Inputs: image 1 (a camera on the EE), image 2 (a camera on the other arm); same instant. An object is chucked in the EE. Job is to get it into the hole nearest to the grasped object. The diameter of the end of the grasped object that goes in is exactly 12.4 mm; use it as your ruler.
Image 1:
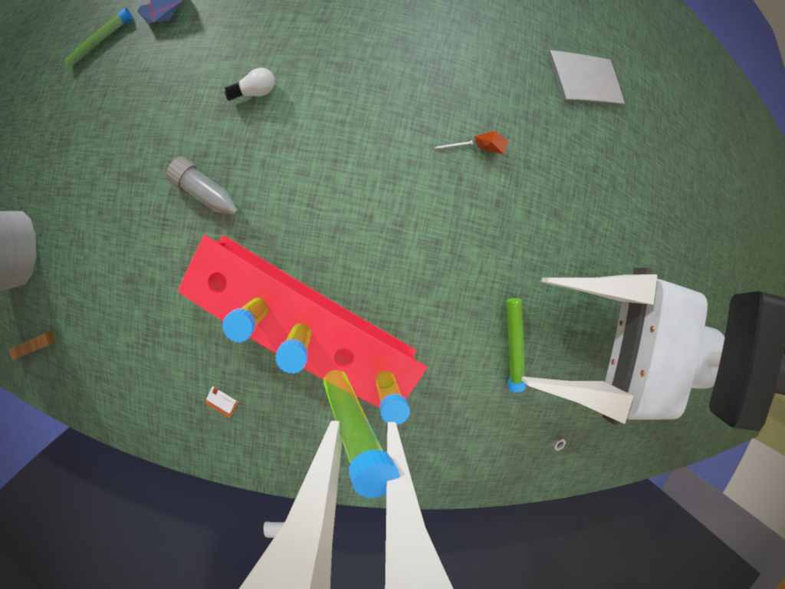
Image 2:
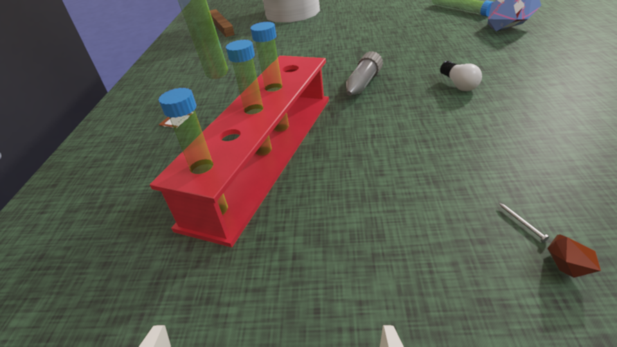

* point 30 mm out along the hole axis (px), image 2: [216, 89]
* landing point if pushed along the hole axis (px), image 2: [233, 130]

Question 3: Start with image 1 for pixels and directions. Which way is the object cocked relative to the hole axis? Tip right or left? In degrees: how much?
10.2° left
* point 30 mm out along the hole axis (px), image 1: [344, 377]
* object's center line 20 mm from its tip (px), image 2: [205, 39]
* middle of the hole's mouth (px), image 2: [230, 135]
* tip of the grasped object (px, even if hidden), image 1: [335, 380]
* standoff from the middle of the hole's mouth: 37 mm

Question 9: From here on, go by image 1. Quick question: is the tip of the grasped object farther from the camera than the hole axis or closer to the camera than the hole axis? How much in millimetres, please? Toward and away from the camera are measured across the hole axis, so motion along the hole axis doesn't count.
2 mm closer

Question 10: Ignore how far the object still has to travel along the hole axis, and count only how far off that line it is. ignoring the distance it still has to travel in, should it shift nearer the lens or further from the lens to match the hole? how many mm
further from the lens, 2 mm
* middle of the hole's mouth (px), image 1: [344, 357]

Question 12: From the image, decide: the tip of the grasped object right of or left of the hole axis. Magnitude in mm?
5 mm left

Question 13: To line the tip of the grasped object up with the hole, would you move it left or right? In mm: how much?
5 mm right
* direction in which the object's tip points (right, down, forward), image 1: [-0.32, -0.20, 0.93]
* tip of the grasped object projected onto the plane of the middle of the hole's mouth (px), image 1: [336, 355]
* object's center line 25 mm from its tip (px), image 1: [344, 404]
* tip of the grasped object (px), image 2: [217, 72]
